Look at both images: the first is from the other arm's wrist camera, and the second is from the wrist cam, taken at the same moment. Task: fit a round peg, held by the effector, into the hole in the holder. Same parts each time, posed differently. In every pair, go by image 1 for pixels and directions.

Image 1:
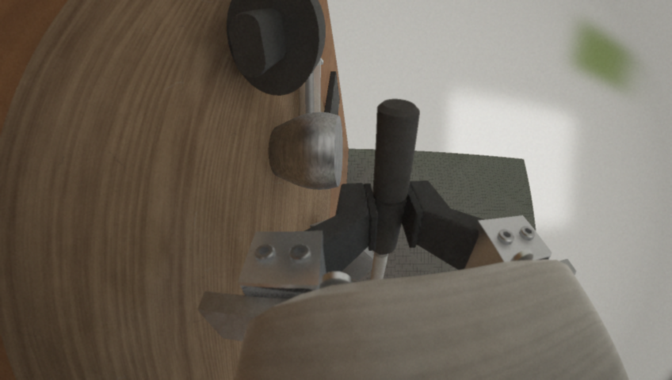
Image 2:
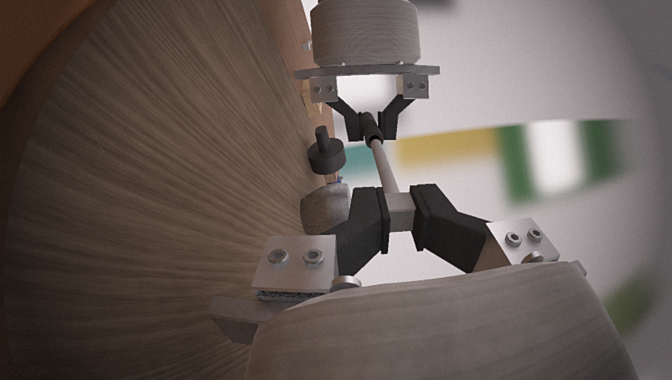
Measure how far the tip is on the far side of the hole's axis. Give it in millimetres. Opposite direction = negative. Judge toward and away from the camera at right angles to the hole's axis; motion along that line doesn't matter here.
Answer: 0.0
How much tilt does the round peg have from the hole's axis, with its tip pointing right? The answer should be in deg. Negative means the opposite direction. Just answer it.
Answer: 0
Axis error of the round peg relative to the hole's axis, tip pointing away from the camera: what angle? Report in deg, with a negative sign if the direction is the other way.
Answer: 0
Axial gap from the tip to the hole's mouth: 5.1 mm

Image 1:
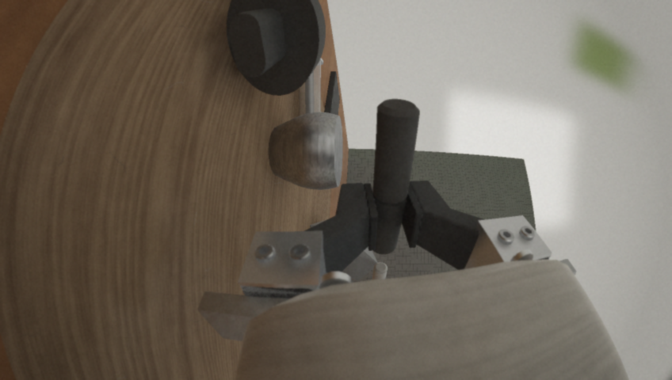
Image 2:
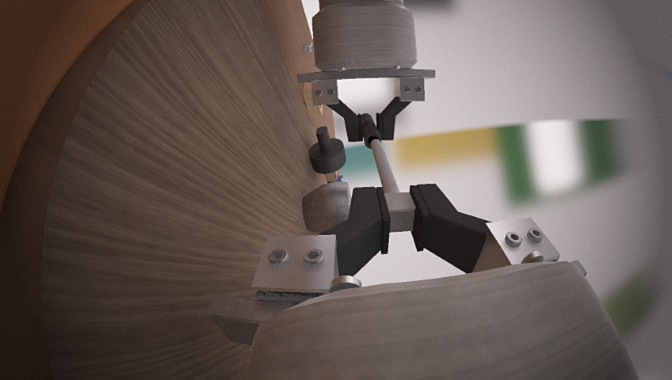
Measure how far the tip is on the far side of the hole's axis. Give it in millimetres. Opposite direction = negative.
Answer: -3.0
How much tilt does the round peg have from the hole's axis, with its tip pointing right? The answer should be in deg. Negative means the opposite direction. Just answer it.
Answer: 0
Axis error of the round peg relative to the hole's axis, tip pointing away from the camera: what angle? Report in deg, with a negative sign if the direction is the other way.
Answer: 0
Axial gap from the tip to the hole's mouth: 13.2 mm
